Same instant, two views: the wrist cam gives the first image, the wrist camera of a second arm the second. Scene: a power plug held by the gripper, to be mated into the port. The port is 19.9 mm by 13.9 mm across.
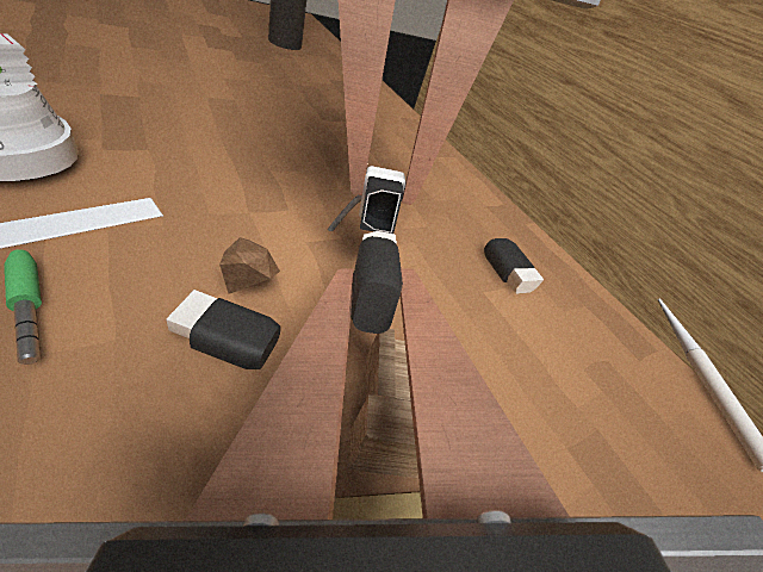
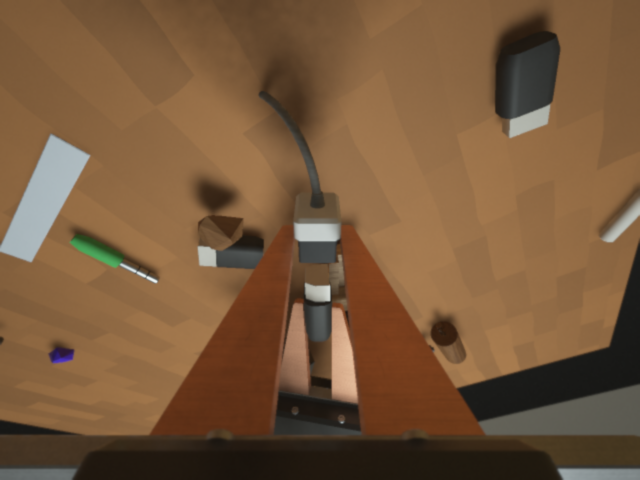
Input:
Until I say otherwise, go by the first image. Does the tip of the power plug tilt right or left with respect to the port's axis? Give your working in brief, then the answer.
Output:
Tip at [375, 251]
30 mm back along its center line: [375, 288]
If it were straight, that would be at [372, 292]
The difference has a component of 2.9 px right
At about 2.7 px/mm, that's 2.9 / 2.7 = 1.1 mm
Its back end leans asin(1.1 / 30) = 2° that way, so its tip points left
Answer: left
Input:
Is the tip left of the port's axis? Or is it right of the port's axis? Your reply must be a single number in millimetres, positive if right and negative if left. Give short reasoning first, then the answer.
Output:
Tip at [375, 251], port at [380, 211]
Gap along the axis ≈ 25.0 mm
Pushed straight in, it lands at [377, 225]
Its miss has a component of 2.5 px left
Scale that way ≈ 2.05 px/mm
Offset = 2.5 / 2.05 = 1.2 mm
Answer: -1.2
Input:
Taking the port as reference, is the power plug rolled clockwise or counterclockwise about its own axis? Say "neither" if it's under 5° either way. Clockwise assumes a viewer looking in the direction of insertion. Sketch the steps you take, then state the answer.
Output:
Across its tip, its midline runs from [360, 248] to [390, 254]
Matched to the port, that would run from [360, 248] to [390, 253]
So it's rolled about 2° clockwise
Answer: neither
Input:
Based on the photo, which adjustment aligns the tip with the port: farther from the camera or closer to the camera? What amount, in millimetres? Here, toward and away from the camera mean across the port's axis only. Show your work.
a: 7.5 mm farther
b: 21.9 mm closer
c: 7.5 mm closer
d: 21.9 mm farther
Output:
The first image: tip at [375, 251], port at [380, 211]
The second image: tip at [316, 274], port at [317, 247]
Let g be the gap along the axis, d the offset away from the first image's camera, and s the offset to the right in the first image
s ≈ -1.2 mm
In the first image it looks 17.3 mm out along the axis: 0.42 g + 0.91 d + 0.01 s = 17.3
In the second image it looks 15.1 mm out along the axis: 0.79 g - 0.61 d + 0.08 s = 15.1
Solving: g = 25.0 mm, d = 7.5 mm
Answer: c
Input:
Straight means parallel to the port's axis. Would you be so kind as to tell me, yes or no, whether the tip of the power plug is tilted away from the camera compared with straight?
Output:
Yes
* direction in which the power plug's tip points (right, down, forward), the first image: [-0.01, -0.53, 0.85]
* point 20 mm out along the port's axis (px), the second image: [317, 277]
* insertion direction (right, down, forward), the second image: [0.00, -0.81, -0.59]
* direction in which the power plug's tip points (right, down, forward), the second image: [-0.03, -0.85, -0.53]
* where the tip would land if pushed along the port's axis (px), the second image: [316, 238]
